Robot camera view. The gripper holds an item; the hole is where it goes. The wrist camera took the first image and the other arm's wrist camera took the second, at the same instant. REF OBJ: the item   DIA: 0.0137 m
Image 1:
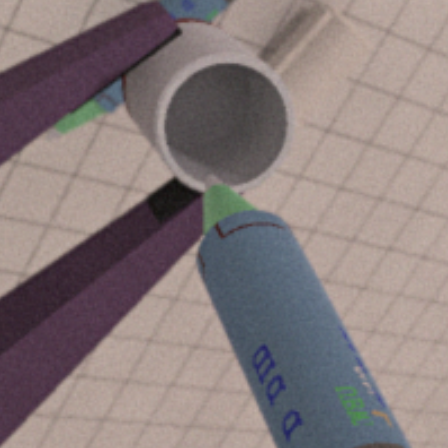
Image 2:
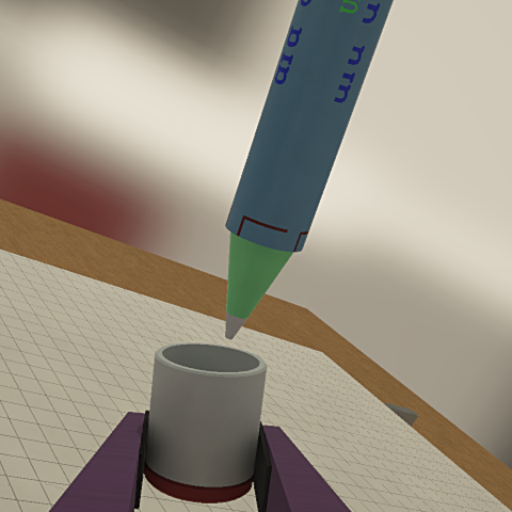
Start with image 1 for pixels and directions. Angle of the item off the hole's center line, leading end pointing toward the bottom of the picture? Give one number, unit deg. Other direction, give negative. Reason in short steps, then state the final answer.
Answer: Leading end at (209, 178)
50 mm back along its center line: (318, 399)
If it were straight, that would be at (320, 314)
The difference has a component of 89.1 px toward the bottom of the picture
At about 7.79 px/mm, that's 89.1 / 7.79 = 11.4 mm
Its back end leans asin(11.4 / 50) = 13° that way, so its leading end points toward the top of the picture
Final answer: -13
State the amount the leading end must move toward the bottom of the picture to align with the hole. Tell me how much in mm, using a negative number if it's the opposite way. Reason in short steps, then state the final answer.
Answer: Leading end at (209, 178), hole at (227, 126)
Gap along the axis ≈ 5.8 mm
Pushed straight in, it lands at (199, 166)
Its miss has a component of 36.8 px toward the bottom of the picture
Scale that way ≈ 6.65 px/mm
Offset = 36.8 / 6.65 = 5.5 mm
Final answer: -5.5
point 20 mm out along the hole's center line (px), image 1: (266, 166)
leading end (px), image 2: (228, 337)
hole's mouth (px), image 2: (210, 357)
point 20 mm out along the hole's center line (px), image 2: (222, 252)
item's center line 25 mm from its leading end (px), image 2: (274, 205)
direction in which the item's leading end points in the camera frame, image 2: [-0.26, 0.90, 0.35]
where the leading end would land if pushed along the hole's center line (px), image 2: (225, 369)
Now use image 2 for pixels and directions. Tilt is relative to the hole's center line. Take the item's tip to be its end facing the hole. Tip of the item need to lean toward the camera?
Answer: Yes
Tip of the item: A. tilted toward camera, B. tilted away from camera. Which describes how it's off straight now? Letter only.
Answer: B
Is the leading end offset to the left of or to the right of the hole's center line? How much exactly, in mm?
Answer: 2.9 mm right
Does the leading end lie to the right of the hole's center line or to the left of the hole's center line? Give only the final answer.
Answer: right
